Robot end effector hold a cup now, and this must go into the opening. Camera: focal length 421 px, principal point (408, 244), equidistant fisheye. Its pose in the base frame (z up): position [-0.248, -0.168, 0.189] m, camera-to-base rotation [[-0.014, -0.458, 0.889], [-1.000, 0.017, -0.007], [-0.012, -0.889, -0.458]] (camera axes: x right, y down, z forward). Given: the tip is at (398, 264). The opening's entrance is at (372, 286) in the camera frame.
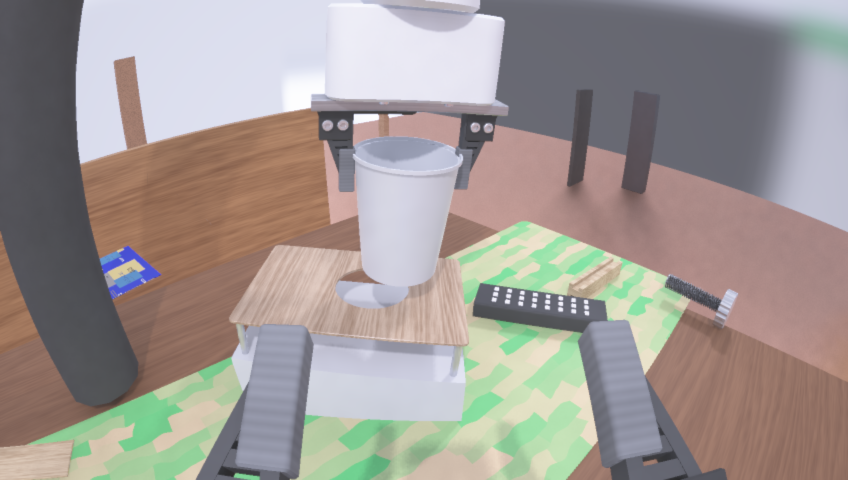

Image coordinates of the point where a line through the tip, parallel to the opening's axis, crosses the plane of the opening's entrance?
(396, 293)

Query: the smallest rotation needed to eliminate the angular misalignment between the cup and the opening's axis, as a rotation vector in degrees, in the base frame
[0, 3, 0]

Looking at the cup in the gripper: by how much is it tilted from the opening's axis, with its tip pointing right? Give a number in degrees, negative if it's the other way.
0

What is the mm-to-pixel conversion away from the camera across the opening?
0.8

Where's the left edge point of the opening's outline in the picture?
(335, 284)

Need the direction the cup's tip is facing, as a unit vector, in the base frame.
[0.06, 0.09, -0.99]

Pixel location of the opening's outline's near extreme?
(370, 308)

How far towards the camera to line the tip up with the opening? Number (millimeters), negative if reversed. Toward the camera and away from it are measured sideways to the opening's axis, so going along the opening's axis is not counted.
-6.5

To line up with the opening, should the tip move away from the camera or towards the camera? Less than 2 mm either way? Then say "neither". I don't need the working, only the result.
away

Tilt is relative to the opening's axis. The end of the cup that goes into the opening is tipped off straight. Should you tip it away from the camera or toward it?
toward

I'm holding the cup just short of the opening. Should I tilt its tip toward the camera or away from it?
Toward the camera.

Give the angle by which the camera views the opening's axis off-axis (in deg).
57°

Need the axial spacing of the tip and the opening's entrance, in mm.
22.0 mm

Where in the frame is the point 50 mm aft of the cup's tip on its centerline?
(404, 192)

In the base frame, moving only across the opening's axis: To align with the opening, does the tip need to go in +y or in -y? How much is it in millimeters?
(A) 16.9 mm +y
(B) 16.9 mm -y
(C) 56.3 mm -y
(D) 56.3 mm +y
A

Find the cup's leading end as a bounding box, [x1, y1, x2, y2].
[362, 245, 435, 286]

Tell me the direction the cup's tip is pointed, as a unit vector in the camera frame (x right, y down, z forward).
[-0.07, 0.86, 0.51]

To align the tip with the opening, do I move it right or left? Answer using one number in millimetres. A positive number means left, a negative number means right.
16.9

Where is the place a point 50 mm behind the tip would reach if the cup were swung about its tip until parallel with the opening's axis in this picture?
(403, 191)

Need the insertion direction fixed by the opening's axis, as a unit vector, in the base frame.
[0.00, 0.08, -1.00]
